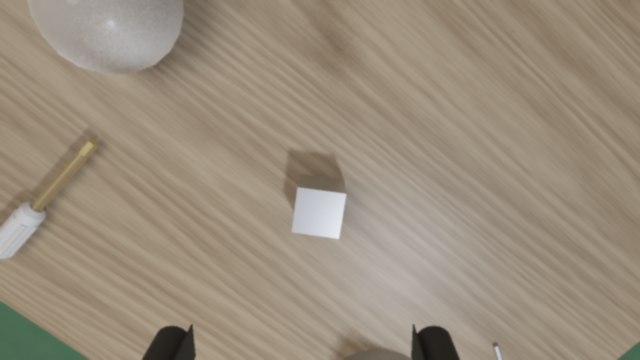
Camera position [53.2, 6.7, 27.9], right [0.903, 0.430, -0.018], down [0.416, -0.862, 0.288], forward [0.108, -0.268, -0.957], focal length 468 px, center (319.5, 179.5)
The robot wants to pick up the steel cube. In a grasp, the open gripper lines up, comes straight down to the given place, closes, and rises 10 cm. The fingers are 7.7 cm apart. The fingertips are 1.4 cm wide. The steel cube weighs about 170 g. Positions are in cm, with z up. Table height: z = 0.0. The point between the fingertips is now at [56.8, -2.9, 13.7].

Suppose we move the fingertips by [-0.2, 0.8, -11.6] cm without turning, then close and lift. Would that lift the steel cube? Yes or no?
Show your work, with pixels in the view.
Open fingertips: [250, 207] and [381, 206]
Their height above the table: 2.1 cm
Way in: clear.
The fingers overlap it by 0.6 cm from their tips.
Width at the pads: 2.9 cm
Once gripped, the pads press on it about 5° from head-on.
Weight: about 170 g
Center of mass: [319, 205], 0.2 cm horizontally from the middle of where it's gripped
The pads can hold that.
Answer: Yes

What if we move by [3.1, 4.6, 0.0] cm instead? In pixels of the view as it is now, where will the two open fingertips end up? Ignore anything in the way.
[329, 269] and [560, 269]
